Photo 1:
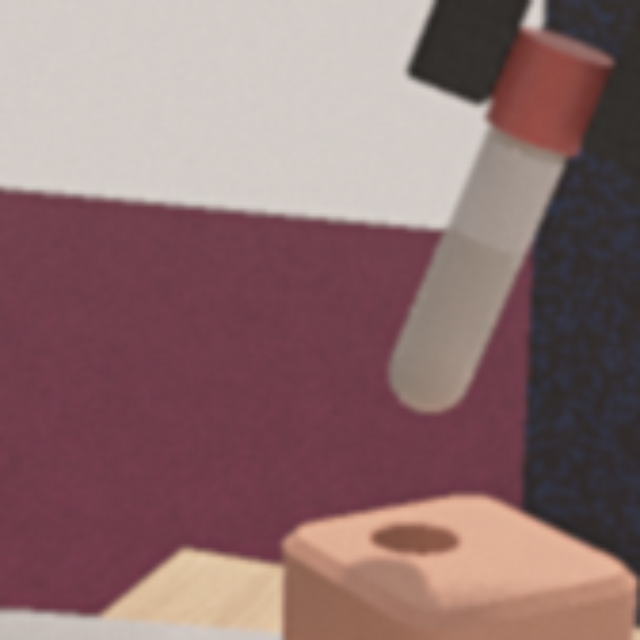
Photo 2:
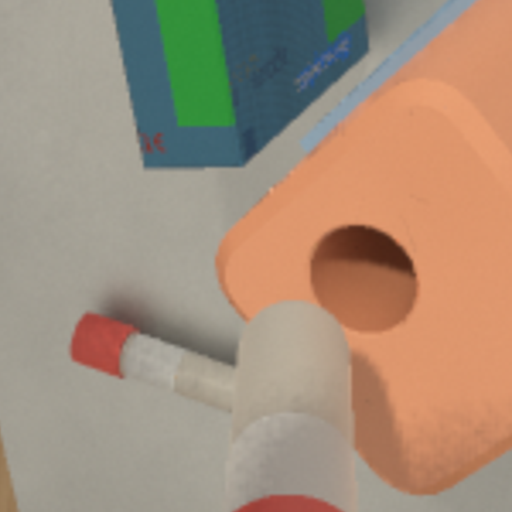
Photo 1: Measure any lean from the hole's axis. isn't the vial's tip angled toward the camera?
no

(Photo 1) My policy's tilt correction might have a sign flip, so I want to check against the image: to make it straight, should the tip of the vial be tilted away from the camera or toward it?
The tip should be tilted toward the camera.

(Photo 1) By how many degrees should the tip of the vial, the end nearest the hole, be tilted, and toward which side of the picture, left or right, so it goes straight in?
20° to the right

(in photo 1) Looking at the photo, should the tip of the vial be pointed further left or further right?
It should be pointed further right.

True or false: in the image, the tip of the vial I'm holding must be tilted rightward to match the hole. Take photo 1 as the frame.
True

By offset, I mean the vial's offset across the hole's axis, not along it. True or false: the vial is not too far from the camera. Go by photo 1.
False

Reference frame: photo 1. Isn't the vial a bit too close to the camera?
No

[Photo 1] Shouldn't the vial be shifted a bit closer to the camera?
Yes
